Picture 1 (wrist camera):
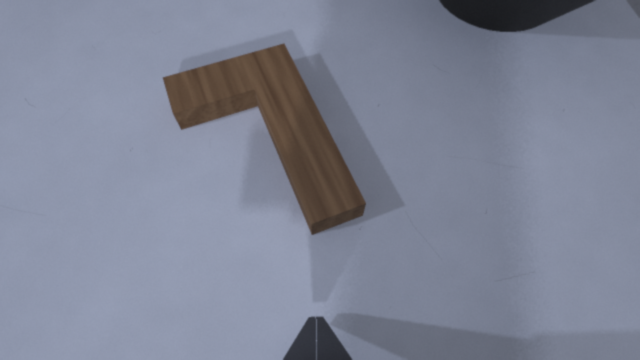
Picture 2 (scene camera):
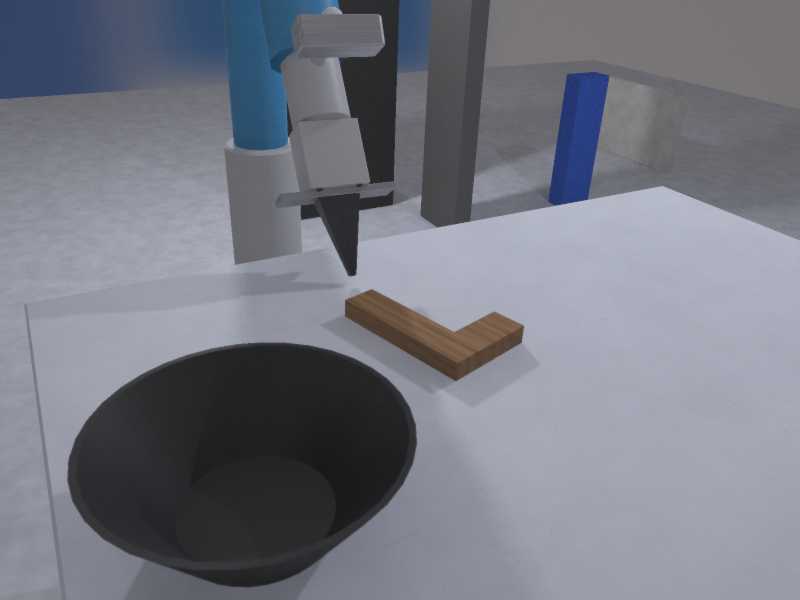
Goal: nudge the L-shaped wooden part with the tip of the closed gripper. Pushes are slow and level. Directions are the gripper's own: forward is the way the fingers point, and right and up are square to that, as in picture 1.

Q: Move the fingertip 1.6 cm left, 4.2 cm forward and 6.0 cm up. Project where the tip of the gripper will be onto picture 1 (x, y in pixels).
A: (281, 168)

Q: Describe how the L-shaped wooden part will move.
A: It slides along with almost no turn.

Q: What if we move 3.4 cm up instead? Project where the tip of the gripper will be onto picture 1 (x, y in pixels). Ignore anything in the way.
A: (314, 241)

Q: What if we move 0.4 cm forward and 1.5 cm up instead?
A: (315, 281)
